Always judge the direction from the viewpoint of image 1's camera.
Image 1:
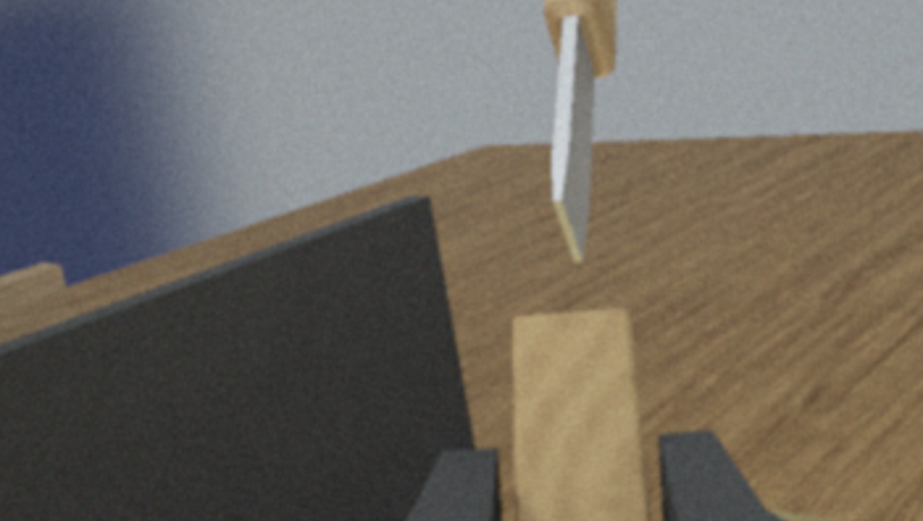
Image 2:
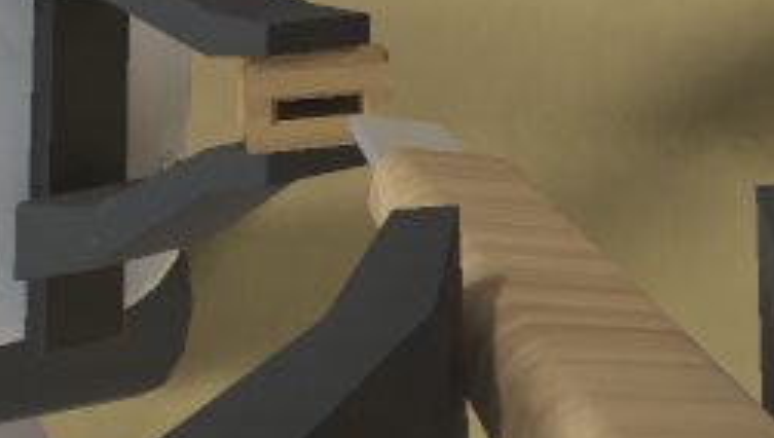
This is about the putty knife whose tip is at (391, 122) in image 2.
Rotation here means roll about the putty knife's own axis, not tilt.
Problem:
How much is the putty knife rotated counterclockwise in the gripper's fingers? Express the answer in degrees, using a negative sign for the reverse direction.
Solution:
13
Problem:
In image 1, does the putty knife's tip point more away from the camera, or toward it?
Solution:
Toward
